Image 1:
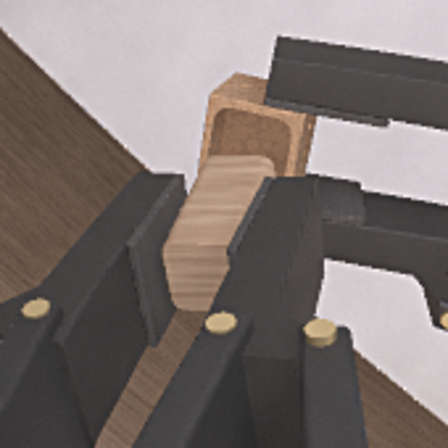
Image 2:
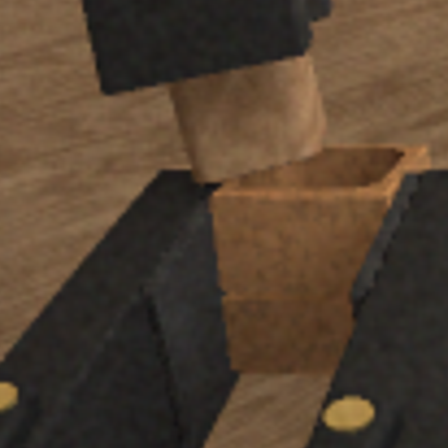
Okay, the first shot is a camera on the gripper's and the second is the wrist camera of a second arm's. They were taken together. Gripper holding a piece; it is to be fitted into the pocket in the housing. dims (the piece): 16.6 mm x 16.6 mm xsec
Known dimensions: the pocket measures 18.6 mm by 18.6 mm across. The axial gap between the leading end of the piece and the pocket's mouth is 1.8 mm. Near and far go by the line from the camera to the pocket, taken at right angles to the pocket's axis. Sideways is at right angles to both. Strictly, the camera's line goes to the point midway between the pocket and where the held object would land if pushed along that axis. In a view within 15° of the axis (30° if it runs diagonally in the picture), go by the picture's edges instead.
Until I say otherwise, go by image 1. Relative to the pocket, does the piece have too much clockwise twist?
No.
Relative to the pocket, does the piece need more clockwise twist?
Yes.
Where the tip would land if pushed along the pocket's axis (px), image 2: (264, 167)
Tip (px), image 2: (263, 153)
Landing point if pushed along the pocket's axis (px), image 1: (242, 184)
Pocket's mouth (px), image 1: (248, 152)
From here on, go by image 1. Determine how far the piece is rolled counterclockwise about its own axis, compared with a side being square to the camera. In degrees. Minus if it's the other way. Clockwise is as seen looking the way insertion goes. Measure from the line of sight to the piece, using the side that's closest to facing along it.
25
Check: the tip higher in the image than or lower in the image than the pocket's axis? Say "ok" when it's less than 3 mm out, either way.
Lower
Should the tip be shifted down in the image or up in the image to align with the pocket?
Up
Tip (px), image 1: (240, 187)
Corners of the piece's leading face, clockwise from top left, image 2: (212, 150), (329, 120), (320, 157), (192, 190)
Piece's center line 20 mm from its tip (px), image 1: (221, 237)
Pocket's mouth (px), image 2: (323, 167)
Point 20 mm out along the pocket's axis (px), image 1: (224, 181)
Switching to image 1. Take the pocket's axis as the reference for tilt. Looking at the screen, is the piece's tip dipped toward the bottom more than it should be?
No
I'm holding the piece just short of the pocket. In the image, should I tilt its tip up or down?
Down
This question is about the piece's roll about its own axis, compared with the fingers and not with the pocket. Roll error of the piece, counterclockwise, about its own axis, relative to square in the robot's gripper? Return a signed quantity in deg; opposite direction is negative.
0
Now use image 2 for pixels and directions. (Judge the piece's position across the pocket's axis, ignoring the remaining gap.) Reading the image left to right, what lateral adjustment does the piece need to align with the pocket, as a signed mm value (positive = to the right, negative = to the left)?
+7.5 mm
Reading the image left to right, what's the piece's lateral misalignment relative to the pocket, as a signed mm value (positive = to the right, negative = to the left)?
-7.5 mm
